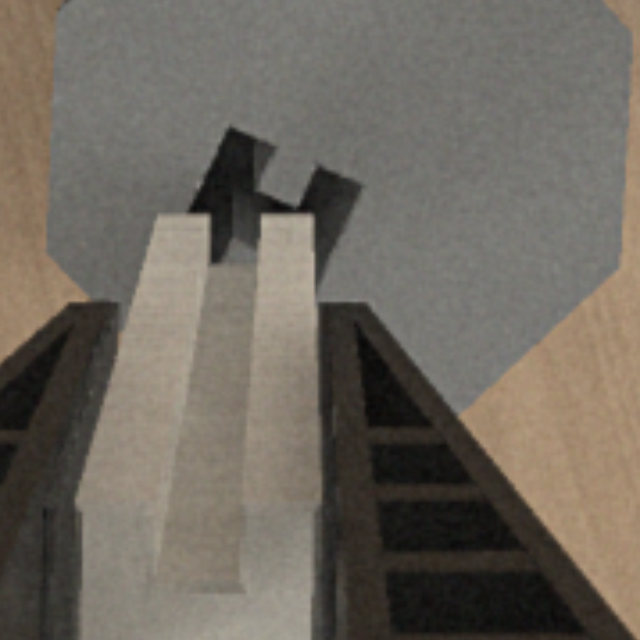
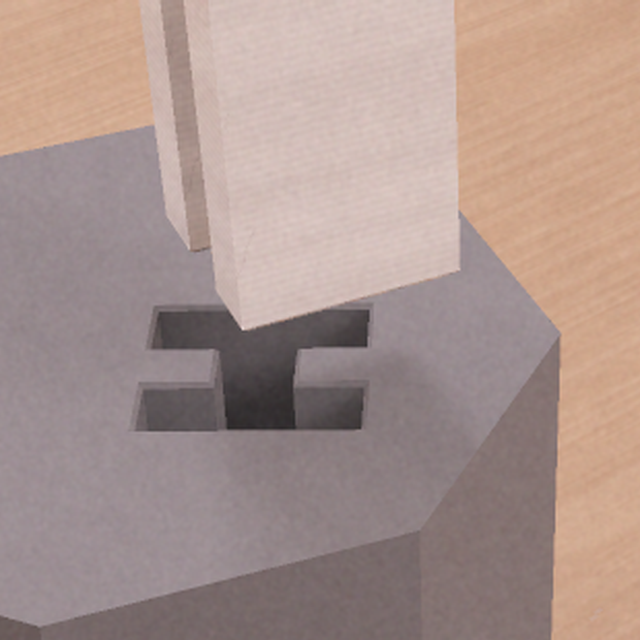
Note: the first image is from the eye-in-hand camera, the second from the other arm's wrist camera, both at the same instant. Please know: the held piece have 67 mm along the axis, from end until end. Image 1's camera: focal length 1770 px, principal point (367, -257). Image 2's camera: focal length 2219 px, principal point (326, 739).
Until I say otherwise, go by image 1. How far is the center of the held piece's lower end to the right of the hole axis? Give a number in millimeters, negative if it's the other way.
-3
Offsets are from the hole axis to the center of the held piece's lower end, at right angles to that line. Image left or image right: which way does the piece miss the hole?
Image left
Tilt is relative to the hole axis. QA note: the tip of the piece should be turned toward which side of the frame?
Left
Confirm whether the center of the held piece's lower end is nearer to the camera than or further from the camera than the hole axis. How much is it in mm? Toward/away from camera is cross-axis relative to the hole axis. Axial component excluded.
further, 3 mm
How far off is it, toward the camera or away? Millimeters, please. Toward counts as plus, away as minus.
-3 mm
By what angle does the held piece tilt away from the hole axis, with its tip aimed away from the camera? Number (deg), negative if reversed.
2
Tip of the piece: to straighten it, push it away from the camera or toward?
Toward
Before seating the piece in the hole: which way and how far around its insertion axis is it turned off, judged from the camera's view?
counterclockwise 24°
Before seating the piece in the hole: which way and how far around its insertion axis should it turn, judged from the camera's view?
clockwise 24°
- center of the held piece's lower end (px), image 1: (234, 289)
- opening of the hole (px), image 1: (264, 223)
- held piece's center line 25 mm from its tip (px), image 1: (224, 381)
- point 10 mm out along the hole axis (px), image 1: (266, 254)
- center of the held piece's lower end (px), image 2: (310, 249)
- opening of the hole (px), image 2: (255, 364)
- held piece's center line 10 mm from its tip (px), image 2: (300, 114)
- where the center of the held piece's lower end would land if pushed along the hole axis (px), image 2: (317, 375)
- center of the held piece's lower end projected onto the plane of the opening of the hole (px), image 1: (234, 256)
